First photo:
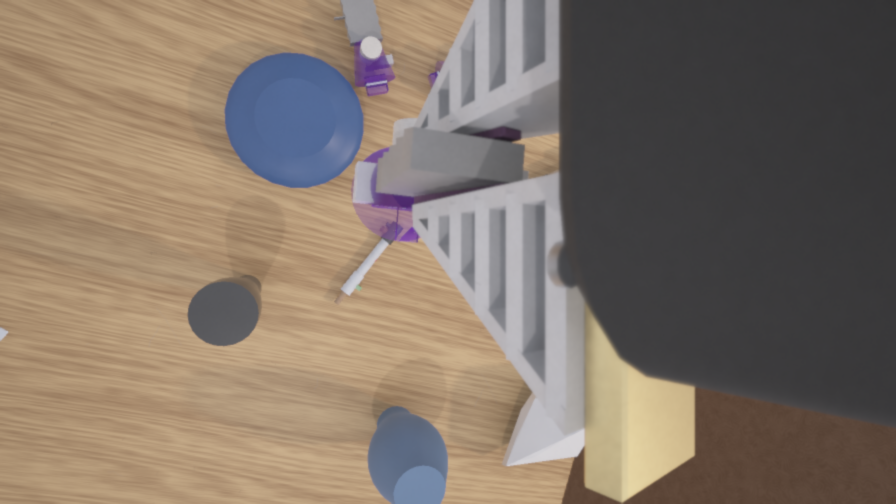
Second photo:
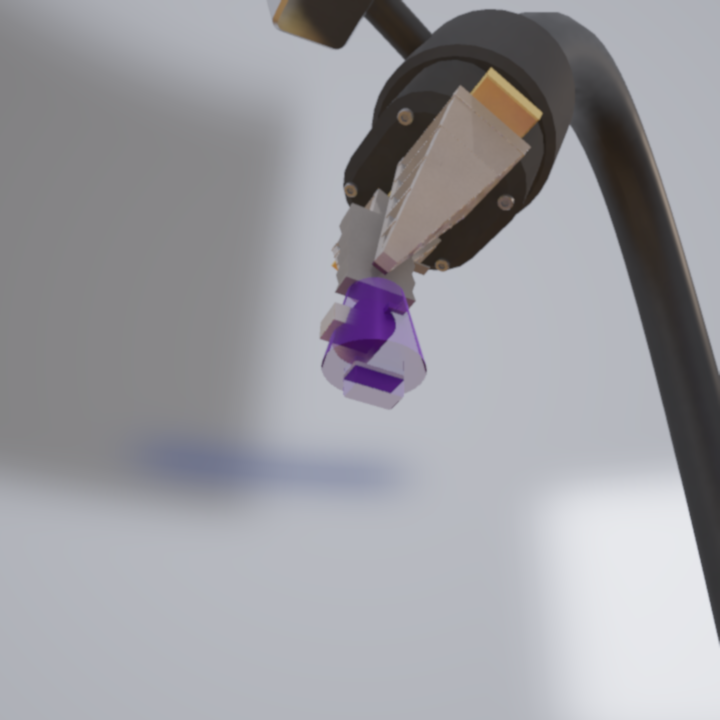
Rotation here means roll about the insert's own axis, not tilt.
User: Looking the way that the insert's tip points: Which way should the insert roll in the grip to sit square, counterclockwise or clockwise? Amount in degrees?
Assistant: Counterclockwise, 5 degrees
